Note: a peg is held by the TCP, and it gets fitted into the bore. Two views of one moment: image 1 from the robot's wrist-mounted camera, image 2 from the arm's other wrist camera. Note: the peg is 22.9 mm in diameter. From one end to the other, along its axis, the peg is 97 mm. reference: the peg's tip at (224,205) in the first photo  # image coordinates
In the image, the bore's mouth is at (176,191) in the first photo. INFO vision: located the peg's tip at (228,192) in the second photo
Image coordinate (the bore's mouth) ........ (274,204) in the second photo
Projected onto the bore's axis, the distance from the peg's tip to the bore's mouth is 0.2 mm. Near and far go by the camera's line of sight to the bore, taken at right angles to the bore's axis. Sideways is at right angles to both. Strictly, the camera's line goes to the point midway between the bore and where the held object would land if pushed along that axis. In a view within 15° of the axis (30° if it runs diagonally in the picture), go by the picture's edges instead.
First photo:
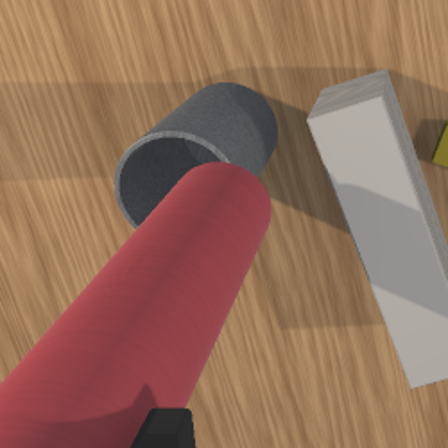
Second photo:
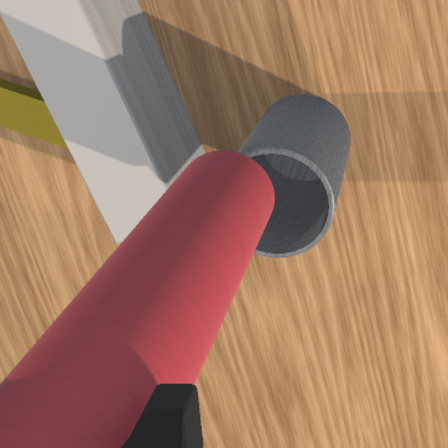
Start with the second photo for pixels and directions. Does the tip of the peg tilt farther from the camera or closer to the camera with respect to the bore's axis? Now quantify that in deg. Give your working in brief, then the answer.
If it were straight, the peg would be seen about 27° from end-on
It's seen about 27° from end-on
Its tail end leans 27 - 27 = 0°
Answer: 0°

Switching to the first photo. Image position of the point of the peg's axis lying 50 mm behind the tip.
(147,323)

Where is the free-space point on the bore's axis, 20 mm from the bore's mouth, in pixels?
(145,227)

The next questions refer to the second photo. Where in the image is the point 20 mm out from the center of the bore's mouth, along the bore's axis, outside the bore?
(256,243)

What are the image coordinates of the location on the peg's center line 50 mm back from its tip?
(154,308)

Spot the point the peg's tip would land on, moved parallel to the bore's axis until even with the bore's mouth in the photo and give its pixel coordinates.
(228,191)

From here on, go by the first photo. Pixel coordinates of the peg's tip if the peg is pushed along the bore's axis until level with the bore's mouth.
(224,205)

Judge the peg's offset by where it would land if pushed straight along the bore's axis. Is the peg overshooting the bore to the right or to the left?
right

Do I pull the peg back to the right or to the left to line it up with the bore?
left
